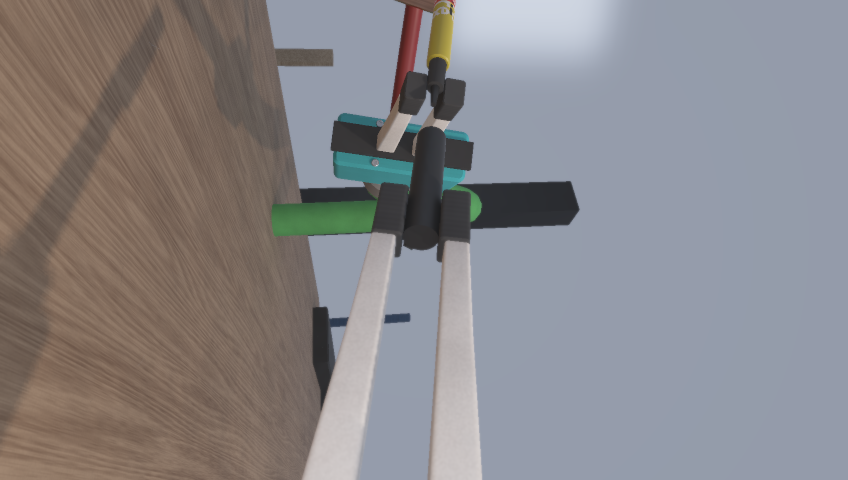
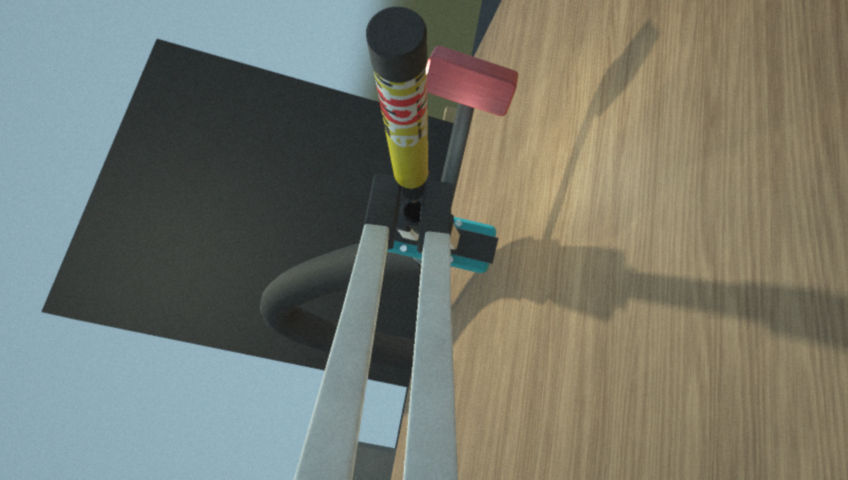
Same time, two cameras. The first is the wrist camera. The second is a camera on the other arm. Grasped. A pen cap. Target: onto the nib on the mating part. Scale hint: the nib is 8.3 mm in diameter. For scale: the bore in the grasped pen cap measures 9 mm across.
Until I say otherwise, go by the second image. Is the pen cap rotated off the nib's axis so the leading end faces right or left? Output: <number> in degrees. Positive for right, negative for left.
-4
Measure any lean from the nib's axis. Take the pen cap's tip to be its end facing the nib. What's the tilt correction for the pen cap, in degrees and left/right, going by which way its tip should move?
4° right
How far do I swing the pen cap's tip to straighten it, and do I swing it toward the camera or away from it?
10°, away from the camera
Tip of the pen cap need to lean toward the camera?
No
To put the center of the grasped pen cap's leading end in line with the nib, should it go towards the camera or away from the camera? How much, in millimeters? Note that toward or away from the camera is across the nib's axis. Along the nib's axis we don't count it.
towards, 2 mm
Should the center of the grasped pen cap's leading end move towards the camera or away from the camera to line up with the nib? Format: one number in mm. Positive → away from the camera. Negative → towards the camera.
-2
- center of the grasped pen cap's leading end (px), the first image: (431, 138)
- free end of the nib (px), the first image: (433, 104)
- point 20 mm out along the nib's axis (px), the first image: (429, 138)
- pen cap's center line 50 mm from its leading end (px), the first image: (422, 224)
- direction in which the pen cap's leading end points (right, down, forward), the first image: [0.07, -0.72, 0.69]
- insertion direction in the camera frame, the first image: [0.09, -0.83, 0.55]
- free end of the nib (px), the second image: (414, 199)
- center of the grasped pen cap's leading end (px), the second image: (414, 211)
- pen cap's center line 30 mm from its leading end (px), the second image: (419, 219)
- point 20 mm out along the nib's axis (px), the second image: (415, 215)
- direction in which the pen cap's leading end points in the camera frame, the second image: [-0.06, -0.06, -1.00]
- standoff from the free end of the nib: 22 mm
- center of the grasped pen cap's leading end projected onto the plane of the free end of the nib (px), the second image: (412, 194)
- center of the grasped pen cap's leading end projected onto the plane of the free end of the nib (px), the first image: (435, 101)
